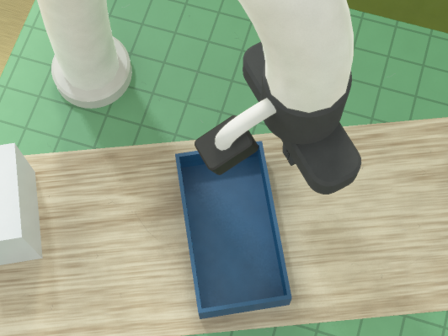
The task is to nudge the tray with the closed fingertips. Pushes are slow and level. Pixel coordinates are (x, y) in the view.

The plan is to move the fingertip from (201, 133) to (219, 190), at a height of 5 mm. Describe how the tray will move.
It slides along with almost no turn.
